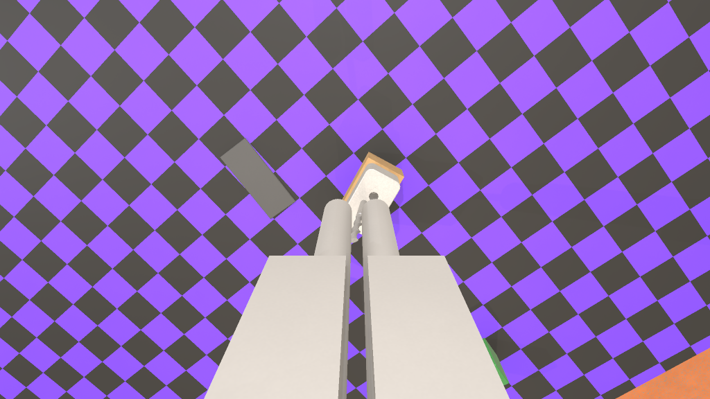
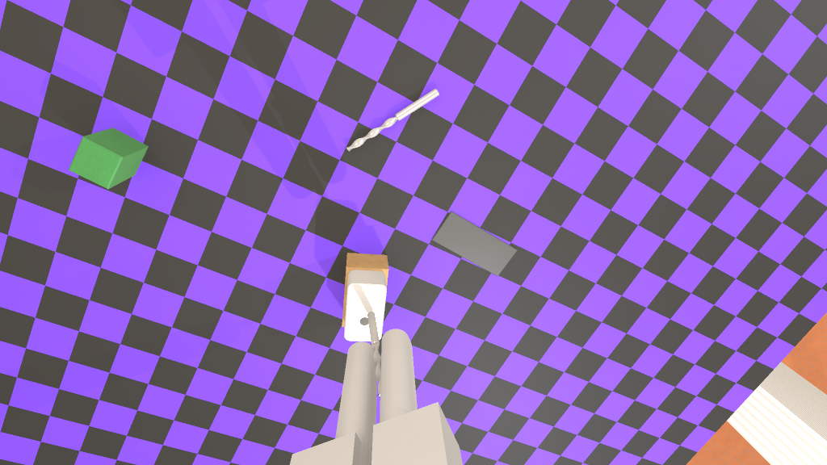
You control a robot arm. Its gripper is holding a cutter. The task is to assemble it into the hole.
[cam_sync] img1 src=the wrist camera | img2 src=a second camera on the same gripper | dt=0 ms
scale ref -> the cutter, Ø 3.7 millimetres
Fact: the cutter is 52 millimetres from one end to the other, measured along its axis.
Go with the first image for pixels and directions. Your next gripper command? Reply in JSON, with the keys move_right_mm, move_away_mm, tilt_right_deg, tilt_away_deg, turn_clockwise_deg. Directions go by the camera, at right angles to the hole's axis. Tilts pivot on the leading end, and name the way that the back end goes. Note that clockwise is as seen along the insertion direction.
{"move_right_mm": 4.8, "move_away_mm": -3.4, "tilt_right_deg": 3, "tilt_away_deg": 3, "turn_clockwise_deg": 0}
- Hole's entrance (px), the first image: (373, 196)
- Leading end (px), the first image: (363, 203)
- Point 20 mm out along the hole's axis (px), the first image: (373, 209)
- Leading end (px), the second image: (371, 314)
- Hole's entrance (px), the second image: (364, 321)
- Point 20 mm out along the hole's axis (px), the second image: (365, 346)
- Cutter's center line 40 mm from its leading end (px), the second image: (379, 370)
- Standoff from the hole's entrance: 1.3 mm
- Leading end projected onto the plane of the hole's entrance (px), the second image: (371, 312)
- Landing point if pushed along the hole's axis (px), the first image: (363, 202)
